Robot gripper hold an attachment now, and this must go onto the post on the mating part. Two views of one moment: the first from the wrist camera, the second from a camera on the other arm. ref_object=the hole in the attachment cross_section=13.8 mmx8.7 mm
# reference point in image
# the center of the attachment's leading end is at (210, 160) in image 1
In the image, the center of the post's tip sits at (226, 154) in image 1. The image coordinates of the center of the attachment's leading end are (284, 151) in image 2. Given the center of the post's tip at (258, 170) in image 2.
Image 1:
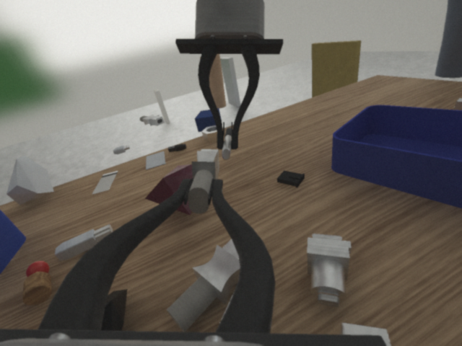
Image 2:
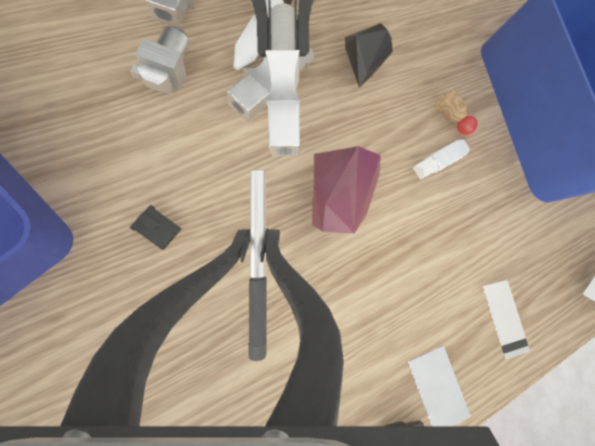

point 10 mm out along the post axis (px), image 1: (225, 157)
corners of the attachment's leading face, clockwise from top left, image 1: (200, 149), (218, 149), (219, 171), (201, 170)
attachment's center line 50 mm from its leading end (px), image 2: (283, 61)
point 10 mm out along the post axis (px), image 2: (258, 152)
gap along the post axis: 11.0 mm
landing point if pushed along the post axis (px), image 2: (284, 171)
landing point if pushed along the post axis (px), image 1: (211, 156)

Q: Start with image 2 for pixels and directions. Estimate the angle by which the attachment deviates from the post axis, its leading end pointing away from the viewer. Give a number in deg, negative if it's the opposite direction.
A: -1

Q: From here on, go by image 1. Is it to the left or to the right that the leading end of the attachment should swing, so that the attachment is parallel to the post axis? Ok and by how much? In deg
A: right, 1 degree

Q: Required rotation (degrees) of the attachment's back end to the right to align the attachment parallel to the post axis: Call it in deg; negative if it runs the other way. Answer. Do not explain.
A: -1
